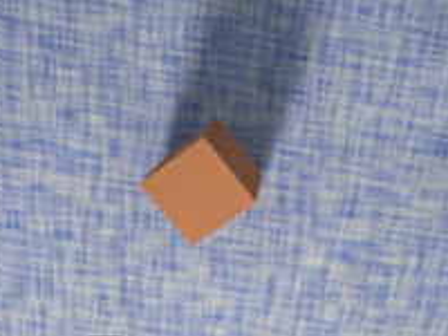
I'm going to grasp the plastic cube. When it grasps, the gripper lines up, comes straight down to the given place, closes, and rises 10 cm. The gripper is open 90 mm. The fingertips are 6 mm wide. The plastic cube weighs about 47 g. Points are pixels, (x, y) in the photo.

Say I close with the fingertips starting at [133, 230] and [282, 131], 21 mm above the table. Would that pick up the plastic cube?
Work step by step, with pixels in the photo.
Way in: clear.
The fingers overlap it by 16 mm from their tips.
Width at the pads: 37 mm
Once gripped, the pads press on it head-on.
Weight: about 47 g
Center of mass: [205, 180], 1 mm horizontally from the middle of where it's gripped
The pads can hold that.
Answer: Yes
